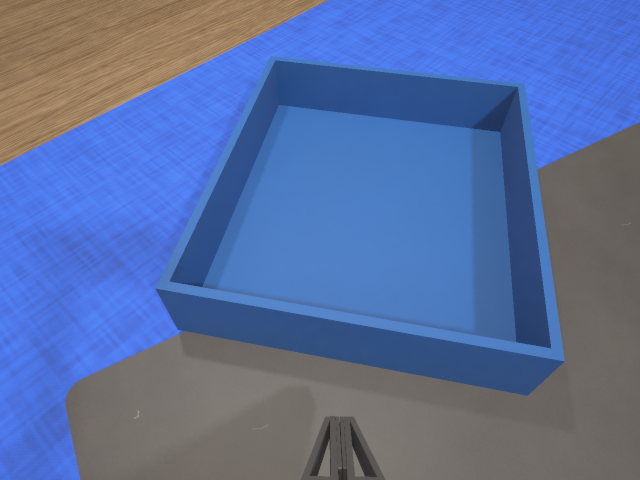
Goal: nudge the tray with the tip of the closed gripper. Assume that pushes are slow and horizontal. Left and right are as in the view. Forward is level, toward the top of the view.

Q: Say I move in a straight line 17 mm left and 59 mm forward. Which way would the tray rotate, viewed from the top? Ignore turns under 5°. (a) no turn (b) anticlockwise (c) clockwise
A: c
